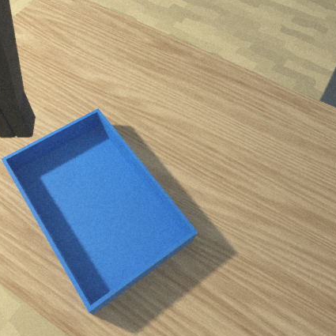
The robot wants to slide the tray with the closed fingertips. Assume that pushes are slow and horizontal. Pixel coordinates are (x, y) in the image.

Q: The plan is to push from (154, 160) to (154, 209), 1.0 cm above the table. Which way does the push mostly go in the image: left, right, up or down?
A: down

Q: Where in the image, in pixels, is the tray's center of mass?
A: (96, 201)

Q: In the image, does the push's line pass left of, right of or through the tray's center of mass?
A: Right of it

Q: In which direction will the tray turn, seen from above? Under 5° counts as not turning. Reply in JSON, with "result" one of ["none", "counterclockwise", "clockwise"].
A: {"result": "clockwise"}
